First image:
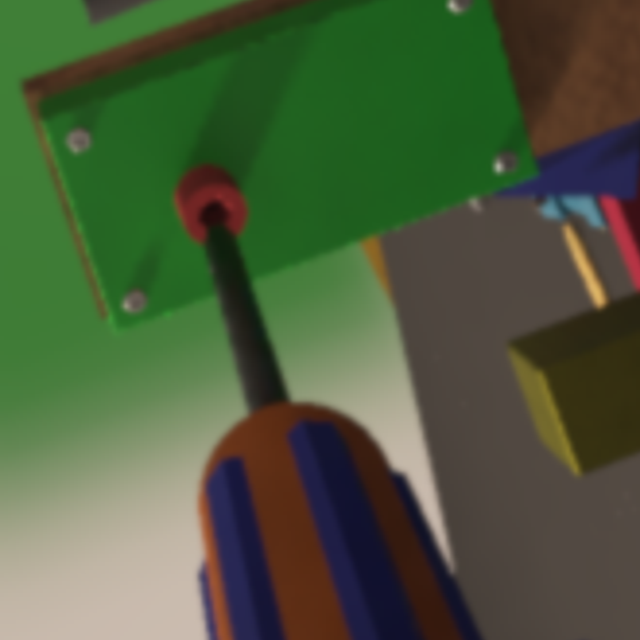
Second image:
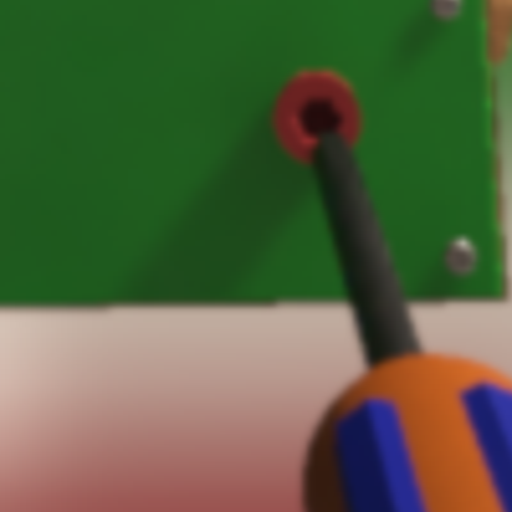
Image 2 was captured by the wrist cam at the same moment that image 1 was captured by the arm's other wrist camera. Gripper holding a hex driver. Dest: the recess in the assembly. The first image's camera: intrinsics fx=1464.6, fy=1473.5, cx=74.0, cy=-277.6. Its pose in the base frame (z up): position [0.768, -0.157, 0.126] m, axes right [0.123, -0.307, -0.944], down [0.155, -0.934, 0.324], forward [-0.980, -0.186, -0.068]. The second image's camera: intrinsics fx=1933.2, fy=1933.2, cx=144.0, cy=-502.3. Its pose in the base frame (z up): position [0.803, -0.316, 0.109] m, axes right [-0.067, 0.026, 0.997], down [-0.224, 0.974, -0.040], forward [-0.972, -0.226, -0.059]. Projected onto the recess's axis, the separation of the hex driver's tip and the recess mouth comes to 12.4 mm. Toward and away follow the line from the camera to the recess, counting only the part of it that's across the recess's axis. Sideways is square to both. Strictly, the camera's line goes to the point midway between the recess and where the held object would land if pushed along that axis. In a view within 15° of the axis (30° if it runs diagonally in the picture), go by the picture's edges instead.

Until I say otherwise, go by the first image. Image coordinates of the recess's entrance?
(215,215)

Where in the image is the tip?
(219,238)

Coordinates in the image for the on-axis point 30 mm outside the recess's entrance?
(257,309)

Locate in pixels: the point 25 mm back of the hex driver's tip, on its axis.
(235,293)

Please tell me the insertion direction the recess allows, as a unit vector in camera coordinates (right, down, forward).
[-0.12, -0.15, 0.98]

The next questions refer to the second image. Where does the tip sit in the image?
(331,152)

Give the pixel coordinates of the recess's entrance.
(317,119)

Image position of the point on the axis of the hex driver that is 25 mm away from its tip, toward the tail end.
(352,222)

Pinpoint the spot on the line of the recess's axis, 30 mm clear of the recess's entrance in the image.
(322,142)

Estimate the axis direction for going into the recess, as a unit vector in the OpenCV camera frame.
[0.07, 0.22, 0.97]

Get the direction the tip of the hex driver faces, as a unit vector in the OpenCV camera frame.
[0.00, 0.02, 1.00]

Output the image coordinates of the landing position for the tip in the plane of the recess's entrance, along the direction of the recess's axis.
(328,142)

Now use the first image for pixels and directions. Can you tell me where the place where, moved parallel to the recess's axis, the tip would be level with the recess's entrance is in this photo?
(203,203)

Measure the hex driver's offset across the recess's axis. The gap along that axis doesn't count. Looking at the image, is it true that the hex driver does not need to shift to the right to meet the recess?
No

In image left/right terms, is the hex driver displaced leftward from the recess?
Yes

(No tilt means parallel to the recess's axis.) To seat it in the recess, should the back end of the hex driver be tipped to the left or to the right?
right

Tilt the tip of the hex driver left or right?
Left

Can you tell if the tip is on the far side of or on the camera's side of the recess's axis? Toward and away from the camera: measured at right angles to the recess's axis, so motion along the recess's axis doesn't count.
Camera's side

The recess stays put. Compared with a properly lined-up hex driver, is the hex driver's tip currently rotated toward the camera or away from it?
The tip is rotated 12.1° away from the camera.

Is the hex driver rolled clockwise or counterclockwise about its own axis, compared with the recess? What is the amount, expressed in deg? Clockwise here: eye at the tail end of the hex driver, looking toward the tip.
Unclear from this view: probably between 23.0° clockwise and 6.0° counterclockwise. A closer look or another angle would help.

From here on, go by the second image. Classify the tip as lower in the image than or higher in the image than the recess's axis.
Lower

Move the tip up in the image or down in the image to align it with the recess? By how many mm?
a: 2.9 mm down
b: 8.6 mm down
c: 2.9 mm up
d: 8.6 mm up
c

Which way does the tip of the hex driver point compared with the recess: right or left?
Left

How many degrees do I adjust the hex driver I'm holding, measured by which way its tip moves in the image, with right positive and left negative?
3.8°
